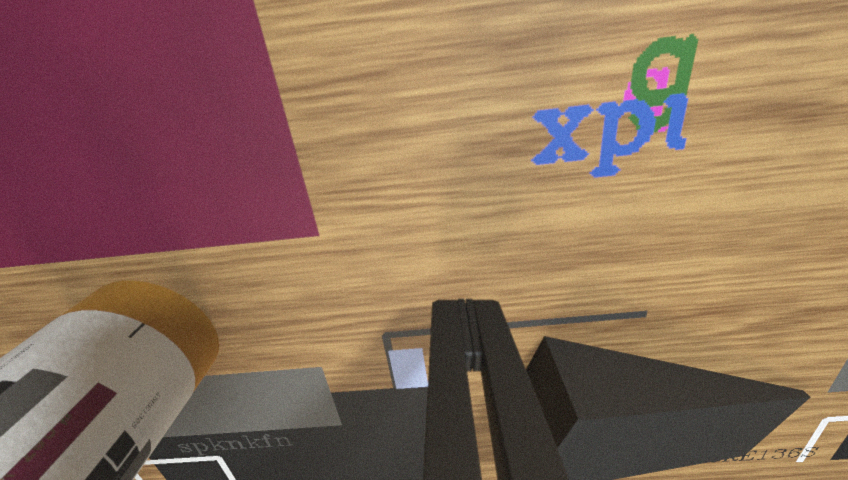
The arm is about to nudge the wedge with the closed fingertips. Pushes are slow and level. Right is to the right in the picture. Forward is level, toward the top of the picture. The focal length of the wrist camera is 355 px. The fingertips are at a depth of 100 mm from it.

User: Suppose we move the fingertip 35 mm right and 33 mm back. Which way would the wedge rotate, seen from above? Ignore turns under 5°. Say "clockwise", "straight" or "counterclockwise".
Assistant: straight

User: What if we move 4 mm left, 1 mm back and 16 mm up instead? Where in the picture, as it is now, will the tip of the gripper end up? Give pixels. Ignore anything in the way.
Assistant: (455, 351)
